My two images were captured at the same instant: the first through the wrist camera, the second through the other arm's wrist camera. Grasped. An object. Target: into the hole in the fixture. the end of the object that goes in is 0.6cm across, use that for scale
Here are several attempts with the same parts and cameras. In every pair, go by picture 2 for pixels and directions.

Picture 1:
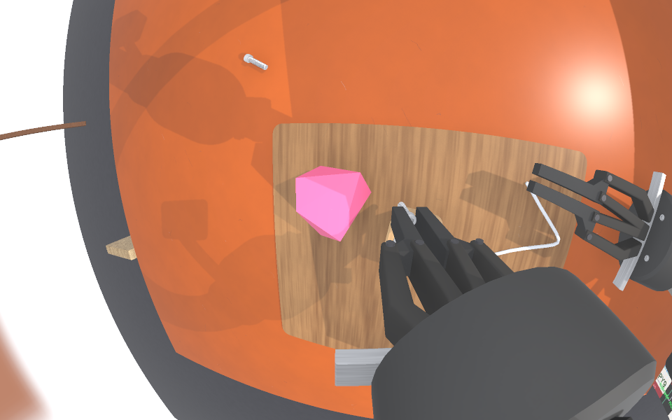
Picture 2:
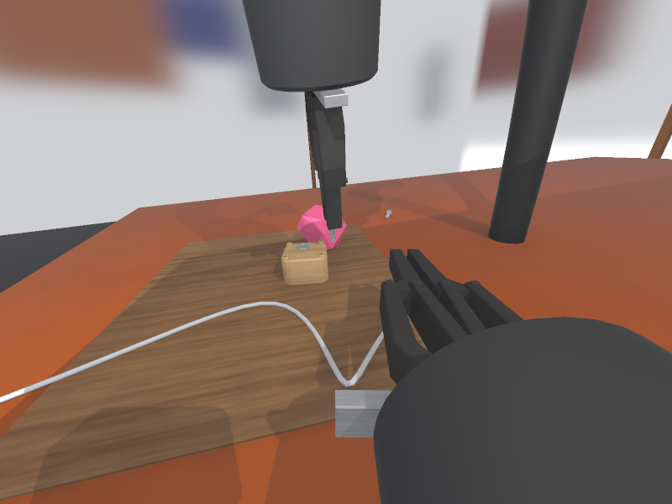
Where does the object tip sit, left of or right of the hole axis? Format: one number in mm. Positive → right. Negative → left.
34.0
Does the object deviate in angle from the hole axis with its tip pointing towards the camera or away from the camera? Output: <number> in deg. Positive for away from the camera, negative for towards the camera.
20

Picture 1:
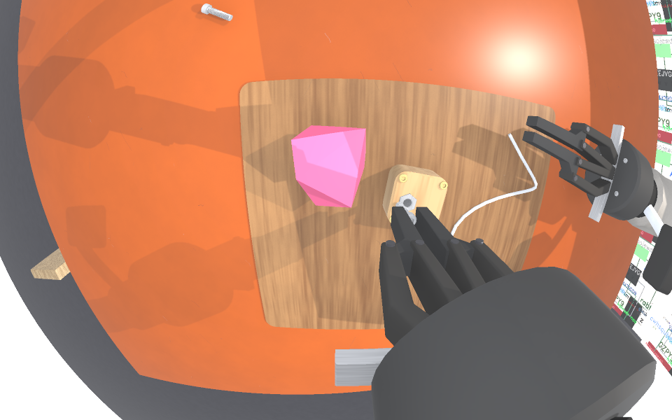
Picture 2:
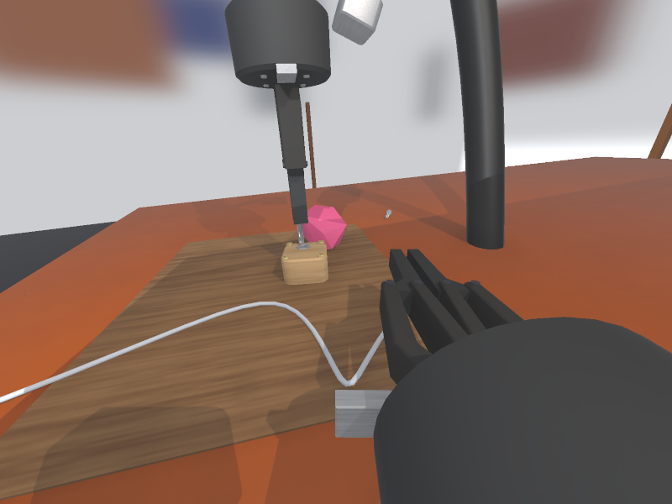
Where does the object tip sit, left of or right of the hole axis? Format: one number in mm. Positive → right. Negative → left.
-1.4
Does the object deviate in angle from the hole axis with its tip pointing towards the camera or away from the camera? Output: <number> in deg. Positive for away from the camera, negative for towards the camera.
3

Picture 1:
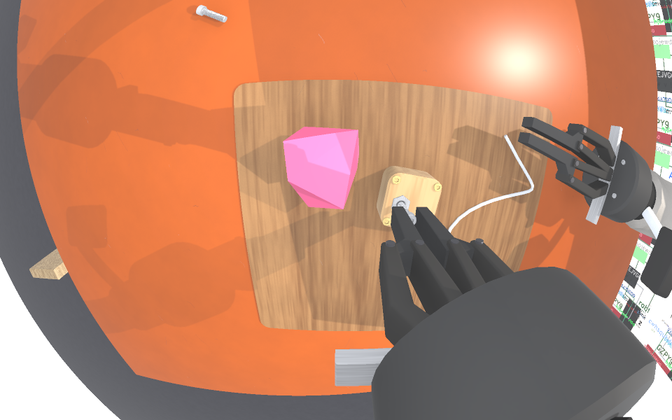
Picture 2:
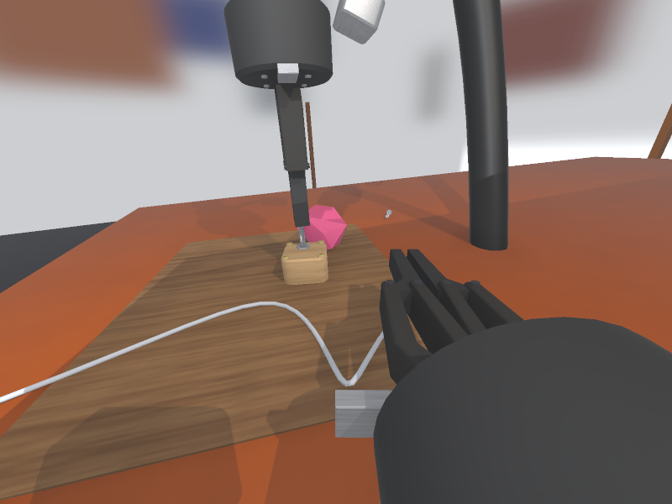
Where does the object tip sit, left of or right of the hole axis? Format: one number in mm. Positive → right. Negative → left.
0.0
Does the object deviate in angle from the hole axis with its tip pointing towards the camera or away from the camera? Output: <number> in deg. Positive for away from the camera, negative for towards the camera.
0

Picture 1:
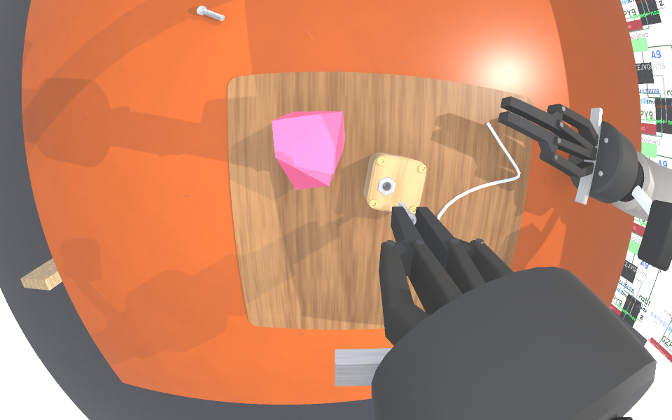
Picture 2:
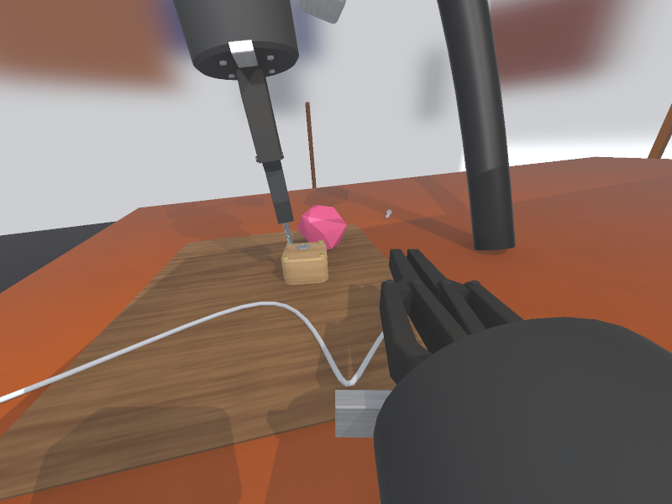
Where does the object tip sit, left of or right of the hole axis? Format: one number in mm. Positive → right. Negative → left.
-13.0
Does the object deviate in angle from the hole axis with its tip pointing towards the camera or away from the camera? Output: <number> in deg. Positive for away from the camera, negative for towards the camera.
-1

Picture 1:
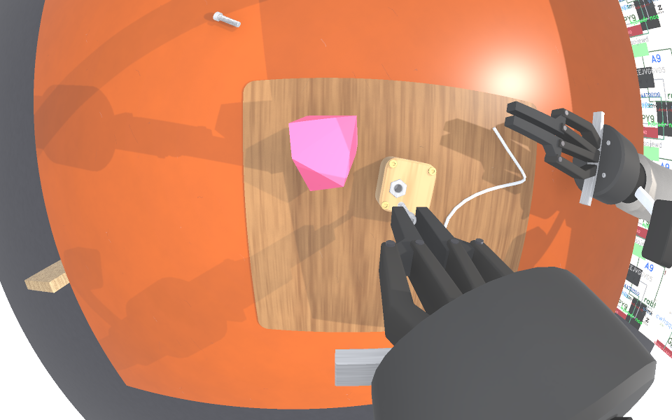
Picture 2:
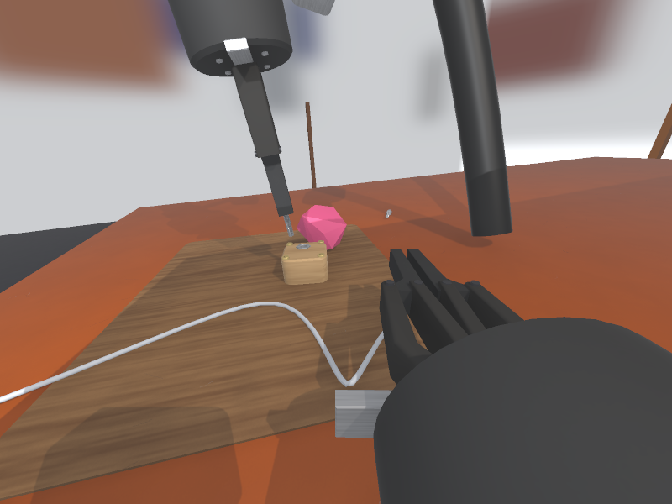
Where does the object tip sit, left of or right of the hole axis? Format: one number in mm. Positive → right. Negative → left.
-11.1
